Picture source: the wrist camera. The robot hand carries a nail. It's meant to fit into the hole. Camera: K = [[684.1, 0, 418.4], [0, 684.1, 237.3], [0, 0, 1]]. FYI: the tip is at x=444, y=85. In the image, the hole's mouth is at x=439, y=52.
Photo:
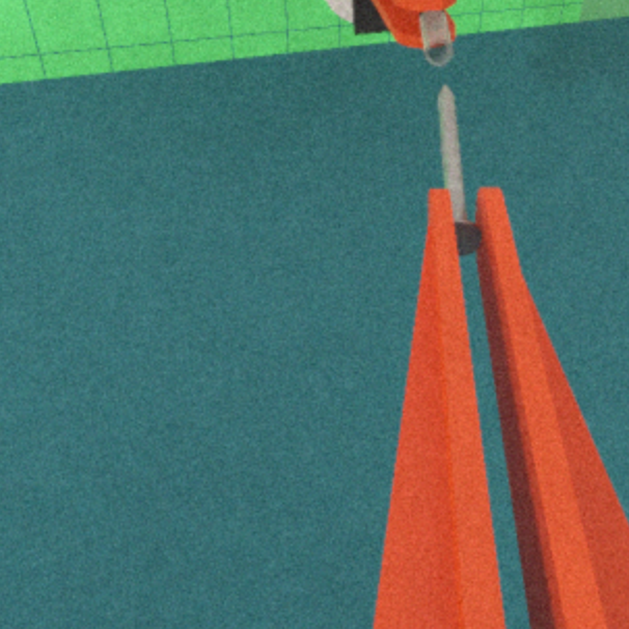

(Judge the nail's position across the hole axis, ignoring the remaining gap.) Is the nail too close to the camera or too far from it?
Too far
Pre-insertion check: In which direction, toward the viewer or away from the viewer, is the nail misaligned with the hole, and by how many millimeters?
Away from the viewer, 2 mm
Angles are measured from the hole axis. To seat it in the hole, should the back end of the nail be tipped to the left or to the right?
right
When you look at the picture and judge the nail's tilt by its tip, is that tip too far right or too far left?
The tip is too far right.
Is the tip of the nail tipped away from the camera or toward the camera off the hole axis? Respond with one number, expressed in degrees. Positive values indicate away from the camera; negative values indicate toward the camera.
-1
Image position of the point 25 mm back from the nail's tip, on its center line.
x=449, y=134
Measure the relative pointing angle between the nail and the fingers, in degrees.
2
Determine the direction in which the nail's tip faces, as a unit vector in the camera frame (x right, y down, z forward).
[-0.02, -0.68, 0.73]
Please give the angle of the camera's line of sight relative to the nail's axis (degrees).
30
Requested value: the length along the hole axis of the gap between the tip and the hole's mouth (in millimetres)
16
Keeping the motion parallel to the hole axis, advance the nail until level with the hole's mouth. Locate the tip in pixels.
x=440, y=60
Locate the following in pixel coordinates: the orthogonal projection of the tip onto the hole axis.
x=443, y=77
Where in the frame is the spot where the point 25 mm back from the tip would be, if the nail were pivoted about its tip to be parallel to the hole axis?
x=453, y=131
